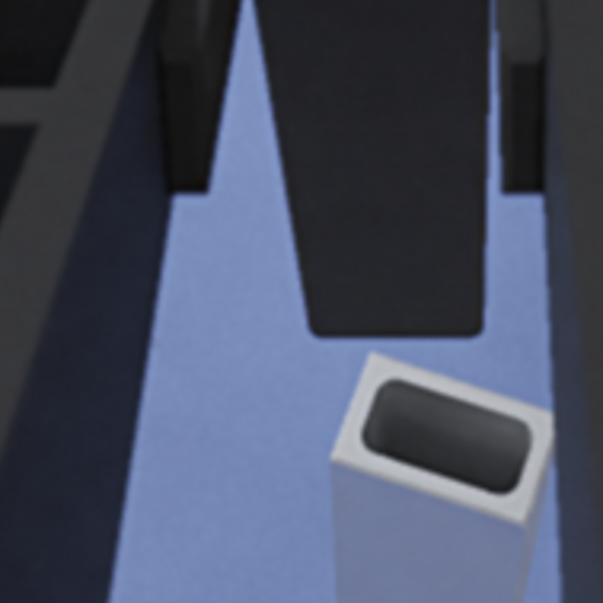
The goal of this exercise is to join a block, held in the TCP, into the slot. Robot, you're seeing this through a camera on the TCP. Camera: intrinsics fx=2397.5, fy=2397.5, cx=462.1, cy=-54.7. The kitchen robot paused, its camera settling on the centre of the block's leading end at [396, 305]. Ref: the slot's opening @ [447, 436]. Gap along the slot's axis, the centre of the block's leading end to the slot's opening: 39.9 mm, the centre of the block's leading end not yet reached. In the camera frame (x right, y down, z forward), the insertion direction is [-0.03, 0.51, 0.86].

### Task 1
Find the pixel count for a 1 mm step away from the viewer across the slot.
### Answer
10.1

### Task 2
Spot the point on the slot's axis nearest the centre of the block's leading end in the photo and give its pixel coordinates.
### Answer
[461, 275]

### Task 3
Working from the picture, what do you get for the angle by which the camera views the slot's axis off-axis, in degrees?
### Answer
18.9°

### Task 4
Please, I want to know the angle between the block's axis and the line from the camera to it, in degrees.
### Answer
20.0°

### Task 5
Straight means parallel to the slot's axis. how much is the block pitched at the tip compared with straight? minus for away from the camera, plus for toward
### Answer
-2.1°

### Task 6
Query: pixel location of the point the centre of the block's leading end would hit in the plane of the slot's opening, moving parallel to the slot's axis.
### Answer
[392, 462]

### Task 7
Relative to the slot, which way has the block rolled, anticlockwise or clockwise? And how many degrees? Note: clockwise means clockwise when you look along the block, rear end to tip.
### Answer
anticlockwise, 18.6°

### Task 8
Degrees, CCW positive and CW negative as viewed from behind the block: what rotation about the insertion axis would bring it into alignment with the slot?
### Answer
-18.6°

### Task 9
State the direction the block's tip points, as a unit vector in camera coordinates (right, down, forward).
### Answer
[0.00, 0.48, 0.88]

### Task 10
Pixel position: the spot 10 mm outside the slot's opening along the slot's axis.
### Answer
[450, 400]

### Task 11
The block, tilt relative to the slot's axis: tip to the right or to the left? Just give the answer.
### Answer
right

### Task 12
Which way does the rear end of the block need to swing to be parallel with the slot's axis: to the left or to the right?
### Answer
right

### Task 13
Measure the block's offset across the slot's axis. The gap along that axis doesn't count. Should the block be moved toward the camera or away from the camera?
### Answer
away from the camera

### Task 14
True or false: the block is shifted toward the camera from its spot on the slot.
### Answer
True
